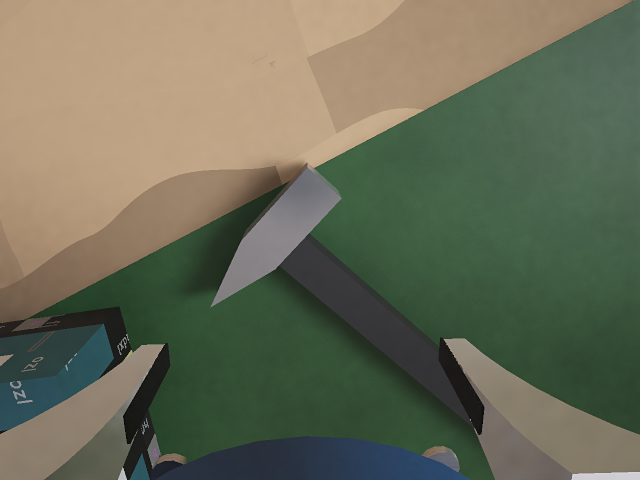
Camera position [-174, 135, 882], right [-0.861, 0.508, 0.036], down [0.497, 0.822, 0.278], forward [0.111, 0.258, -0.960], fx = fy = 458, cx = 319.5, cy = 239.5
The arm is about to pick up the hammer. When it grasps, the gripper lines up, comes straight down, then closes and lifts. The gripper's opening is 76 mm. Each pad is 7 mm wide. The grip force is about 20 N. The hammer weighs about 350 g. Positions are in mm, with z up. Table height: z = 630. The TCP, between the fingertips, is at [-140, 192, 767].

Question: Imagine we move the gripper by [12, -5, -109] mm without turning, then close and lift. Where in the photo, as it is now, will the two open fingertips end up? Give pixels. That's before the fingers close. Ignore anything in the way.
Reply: [203, 245] and [353, 243]

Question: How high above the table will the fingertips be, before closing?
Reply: 28 mm

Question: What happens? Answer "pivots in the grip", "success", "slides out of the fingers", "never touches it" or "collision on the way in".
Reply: never touches it
